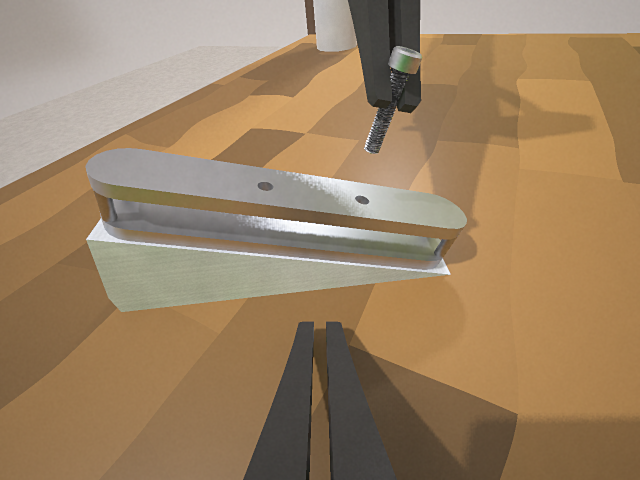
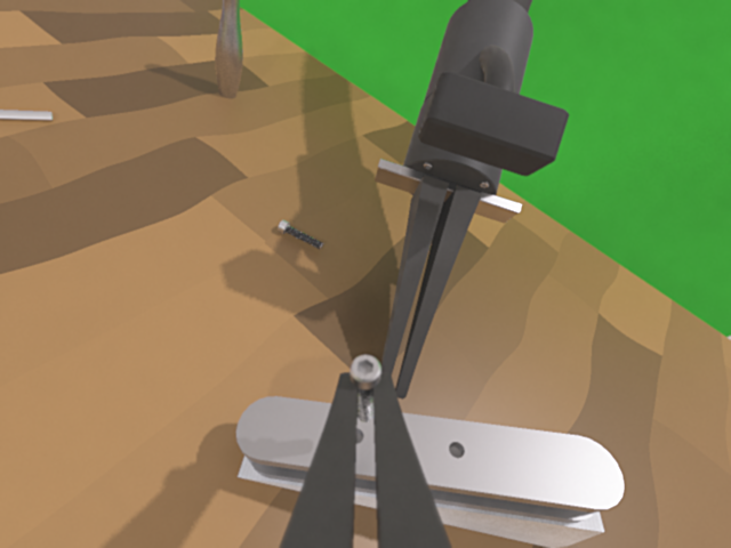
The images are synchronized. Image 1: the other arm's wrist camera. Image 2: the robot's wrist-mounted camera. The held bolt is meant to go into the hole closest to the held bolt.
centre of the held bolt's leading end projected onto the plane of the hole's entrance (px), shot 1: [354, 198]
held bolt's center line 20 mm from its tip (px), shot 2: [365, 388]
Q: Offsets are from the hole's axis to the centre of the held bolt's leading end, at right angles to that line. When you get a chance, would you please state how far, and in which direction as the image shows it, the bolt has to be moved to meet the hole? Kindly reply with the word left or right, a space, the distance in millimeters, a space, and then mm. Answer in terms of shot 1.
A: right 3.4 mm
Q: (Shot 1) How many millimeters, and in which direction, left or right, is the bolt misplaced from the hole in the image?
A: 3.4 mm, left
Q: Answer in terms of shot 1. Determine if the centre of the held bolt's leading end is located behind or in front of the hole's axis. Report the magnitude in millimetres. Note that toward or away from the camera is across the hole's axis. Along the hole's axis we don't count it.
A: 1.2 mm in front
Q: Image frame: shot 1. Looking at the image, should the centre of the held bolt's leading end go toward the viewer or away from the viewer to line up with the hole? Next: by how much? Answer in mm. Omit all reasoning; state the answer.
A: 1.2 mm away
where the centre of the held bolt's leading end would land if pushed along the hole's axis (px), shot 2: [364, 437]
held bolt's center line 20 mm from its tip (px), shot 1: [391, 95]
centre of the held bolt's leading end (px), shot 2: [365, 414]
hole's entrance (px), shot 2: [356, 435]
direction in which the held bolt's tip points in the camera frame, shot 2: [0.00, 0.70, 0.71]
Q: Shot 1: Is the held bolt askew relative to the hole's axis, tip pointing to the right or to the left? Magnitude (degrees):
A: 1° left
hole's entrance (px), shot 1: [362, 199]
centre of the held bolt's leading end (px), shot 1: [371, 150]
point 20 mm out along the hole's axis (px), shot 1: [378, 157]
